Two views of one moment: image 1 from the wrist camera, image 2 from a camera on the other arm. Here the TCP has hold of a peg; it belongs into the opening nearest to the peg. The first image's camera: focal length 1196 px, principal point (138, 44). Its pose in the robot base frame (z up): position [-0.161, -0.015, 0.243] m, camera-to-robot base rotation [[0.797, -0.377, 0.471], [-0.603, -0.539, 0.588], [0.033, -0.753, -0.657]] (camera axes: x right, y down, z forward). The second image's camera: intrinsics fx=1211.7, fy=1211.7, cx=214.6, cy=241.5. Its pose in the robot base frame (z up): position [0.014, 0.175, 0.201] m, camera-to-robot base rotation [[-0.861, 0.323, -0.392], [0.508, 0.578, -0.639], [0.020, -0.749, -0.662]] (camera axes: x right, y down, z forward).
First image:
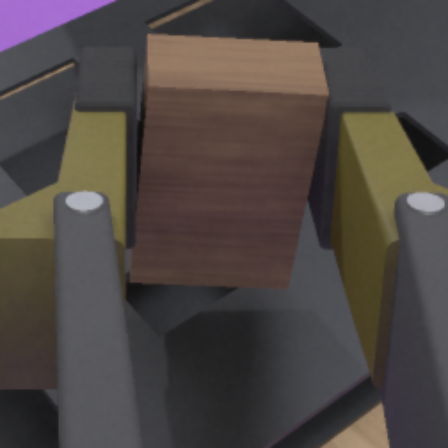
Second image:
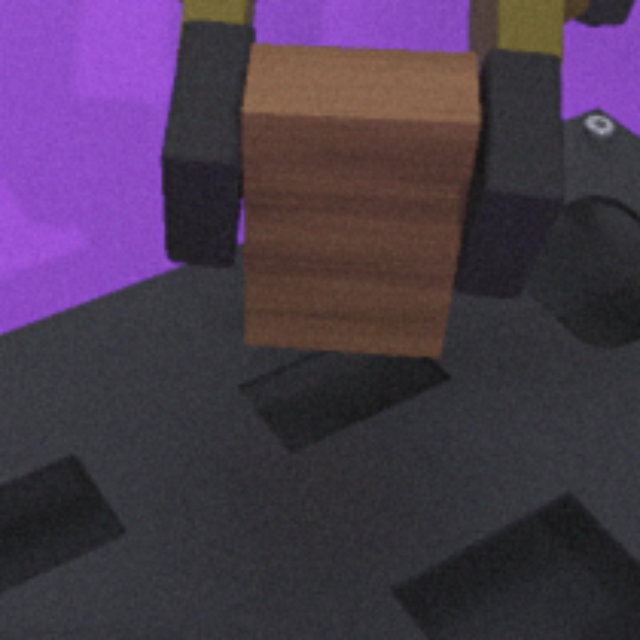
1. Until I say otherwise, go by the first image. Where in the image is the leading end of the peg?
(206, 257)
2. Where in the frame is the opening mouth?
(196, 271)
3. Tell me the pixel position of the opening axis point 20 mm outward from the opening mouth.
(203, 198)
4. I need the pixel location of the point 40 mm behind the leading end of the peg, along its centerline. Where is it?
(234, 76)
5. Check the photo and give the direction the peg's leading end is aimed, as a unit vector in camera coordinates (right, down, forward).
[-0.07, 0.80, 0.59]
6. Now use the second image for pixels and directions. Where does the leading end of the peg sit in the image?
(344, 315)
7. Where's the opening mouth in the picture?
(344, 382)
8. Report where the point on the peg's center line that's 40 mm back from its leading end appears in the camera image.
(360, 97)
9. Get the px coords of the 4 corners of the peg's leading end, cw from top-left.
(253, 275), (438, 287), (440, 358), (245, 344)
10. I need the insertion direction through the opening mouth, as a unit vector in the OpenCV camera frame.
[-0.02, 0.75, 0.66]
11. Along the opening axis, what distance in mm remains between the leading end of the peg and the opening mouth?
9.5 mm
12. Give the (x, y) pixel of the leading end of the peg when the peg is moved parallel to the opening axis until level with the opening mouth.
(338, 360)
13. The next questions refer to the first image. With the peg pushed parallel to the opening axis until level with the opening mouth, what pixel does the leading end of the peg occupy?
(203, 290)
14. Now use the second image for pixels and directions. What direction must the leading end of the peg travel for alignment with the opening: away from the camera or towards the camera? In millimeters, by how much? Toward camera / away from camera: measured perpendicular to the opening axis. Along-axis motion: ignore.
towards, 4.1 mm
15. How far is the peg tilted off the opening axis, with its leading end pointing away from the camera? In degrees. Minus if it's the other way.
5
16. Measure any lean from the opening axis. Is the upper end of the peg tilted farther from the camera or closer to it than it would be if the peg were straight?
closer
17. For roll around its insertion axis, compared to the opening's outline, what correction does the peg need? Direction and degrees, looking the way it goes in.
Counterclockwise 37°
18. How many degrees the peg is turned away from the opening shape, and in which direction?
37° clockwise
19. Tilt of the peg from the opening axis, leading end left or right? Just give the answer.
right
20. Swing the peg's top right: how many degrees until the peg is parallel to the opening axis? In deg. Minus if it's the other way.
2
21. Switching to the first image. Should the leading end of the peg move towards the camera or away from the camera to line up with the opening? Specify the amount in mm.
away, 4.0 mm
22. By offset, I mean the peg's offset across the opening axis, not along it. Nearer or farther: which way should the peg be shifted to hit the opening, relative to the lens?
Farther
